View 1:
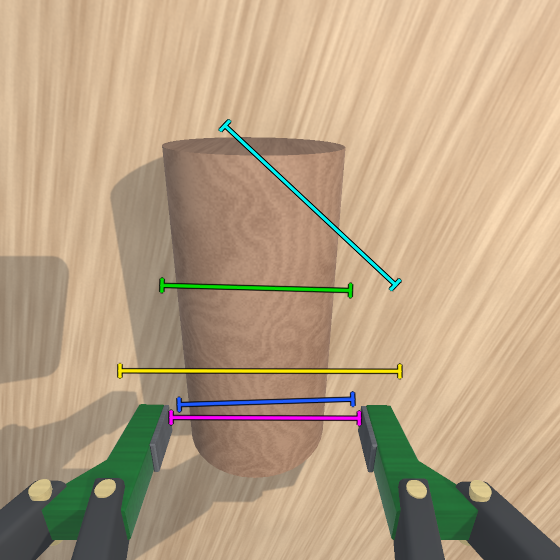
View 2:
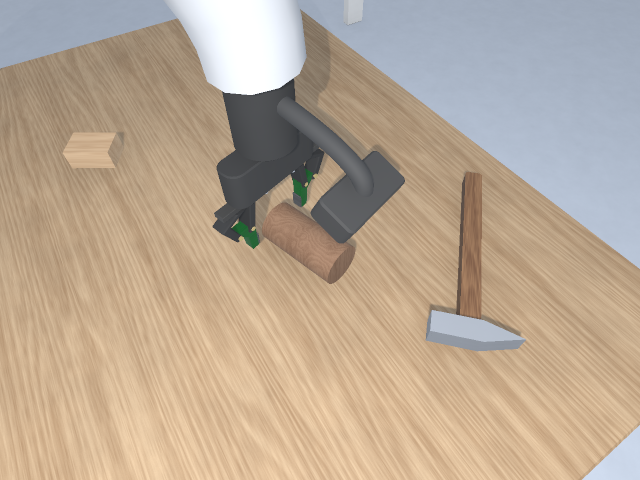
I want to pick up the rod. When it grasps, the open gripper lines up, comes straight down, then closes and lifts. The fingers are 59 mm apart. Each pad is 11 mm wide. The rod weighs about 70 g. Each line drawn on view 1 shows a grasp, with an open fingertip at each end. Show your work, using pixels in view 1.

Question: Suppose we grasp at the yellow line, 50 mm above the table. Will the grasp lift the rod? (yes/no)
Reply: Open fingertips: [119, 370] and [399, 371]
Way in: clear.
Between the pads: nothing. They close 8 mm short of it.
Answer: no
